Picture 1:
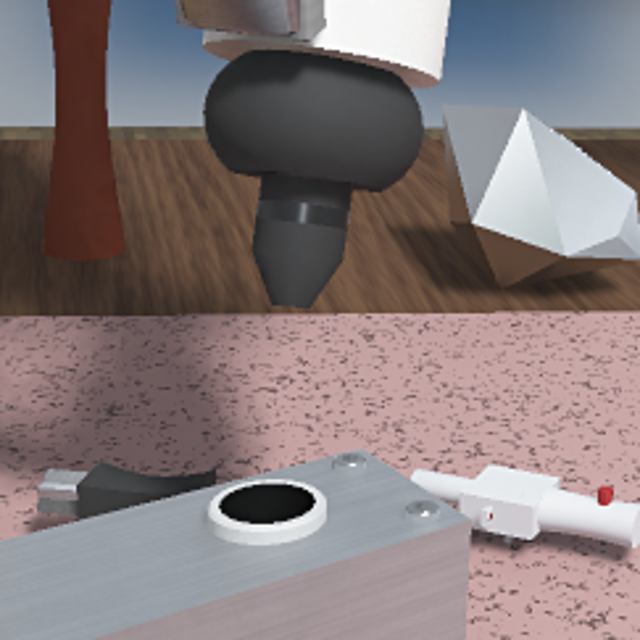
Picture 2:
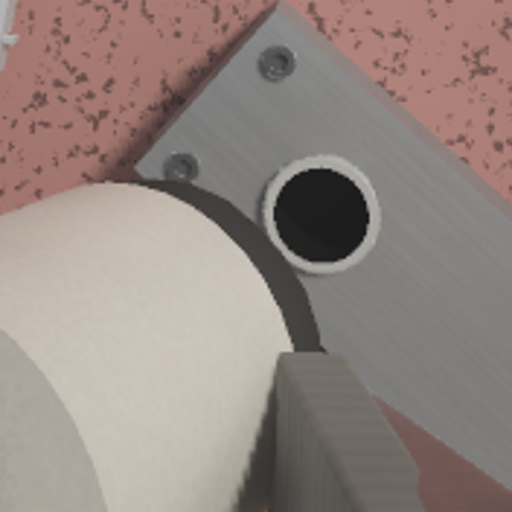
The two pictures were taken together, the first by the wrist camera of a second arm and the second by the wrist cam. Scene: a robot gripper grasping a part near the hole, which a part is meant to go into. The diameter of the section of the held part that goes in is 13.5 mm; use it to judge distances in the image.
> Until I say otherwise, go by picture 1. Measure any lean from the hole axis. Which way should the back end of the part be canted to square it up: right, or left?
It should be canted left.
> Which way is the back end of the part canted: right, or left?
It's canted right.
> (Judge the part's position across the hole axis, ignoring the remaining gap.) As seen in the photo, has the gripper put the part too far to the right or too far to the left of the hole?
It has put it too far to the right.
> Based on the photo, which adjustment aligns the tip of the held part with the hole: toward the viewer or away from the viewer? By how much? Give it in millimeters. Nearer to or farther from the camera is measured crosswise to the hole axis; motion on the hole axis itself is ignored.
toward, 6.6 mm
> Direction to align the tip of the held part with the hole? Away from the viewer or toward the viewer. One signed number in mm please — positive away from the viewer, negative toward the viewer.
-6.6
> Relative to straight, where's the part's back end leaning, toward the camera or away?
It's leaning away from the camera.
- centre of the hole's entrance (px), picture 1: (267, 503)
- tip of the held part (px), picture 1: (290, 306)
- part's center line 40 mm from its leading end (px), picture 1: (325, 52)
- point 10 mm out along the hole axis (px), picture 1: (268, 443)
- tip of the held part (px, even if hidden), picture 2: (266, 268)
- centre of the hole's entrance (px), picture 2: (321, 215)
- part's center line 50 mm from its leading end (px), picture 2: (60, 415)
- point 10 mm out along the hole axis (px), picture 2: (322, 233)
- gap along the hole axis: 29.6 mm
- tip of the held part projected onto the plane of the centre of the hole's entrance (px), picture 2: (272, 211)
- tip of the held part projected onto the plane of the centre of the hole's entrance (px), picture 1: (287, 483)
